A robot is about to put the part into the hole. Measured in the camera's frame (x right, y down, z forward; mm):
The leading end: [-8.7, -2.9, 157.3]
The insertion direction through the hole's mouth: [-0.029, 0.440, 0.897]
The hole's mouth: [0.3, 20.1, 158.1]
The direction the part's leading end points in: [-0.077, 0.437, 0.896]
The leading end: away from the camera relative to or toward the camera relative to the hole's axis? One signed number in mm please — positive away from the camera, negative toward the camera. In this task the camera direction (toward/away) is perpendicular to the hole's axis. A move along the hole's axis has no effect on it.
20.3
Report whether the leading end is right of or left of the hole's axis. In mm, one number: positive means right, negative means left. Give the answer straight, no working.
-9.4
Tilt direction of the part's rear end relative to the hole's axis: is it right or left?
Right
